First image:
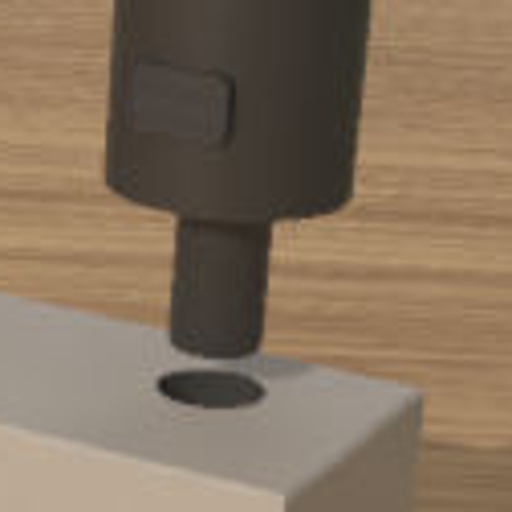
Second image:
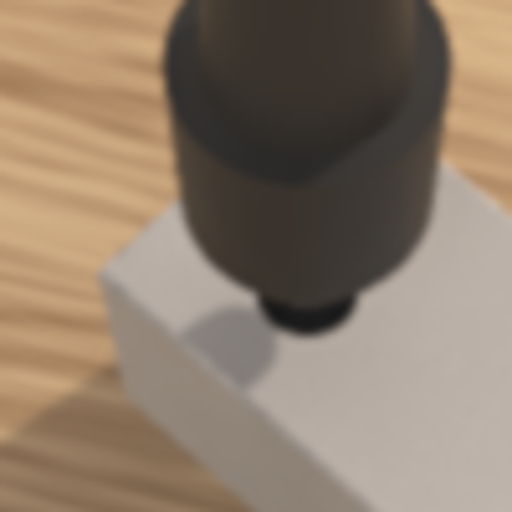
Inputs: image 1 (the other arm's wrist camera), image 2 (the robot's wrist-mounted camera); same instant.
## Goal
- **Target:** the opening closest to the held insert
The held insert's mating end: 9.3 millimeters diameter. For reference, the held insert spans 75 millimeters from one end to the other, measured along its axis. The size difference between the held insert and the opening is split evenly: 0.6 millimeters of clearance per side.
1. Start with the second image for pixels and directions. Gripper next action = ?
It's lined up and straight, so slide it straight in.
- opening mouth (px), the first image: (211, 388)
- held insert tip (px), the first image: (214, 344)
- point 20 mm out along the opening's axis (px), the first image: (227, 185)
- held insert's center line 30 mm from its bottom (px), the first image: (240, 28)
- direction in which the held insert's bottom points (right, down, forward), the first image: [-0.05, 0.88, 0.46]
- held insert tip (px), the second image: (307, 268)
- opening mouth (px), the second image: (307, 289)
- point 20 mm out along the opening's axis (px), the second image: (307, 188)
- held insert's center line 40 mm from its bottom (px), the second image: (307, 26)
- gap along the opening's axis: 5 mm
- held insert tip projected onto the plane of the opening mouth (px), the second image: (307, 289)
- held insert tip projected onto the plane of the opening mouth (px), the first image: (211, 388)
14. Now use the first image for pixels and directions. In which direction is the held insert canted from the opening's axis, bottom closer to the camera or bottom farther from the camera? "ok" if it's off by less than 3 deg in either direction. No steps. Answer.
ok
